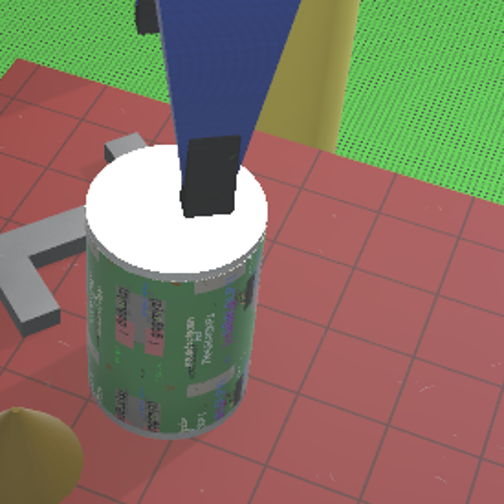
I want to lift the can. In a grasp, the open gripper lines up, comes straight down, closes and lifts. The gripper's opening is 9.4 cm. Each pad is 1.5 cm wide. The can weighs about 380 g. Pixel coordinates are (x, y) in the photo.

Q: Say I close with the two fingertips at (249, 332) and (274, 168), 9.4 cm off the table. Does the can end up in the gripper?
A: No.
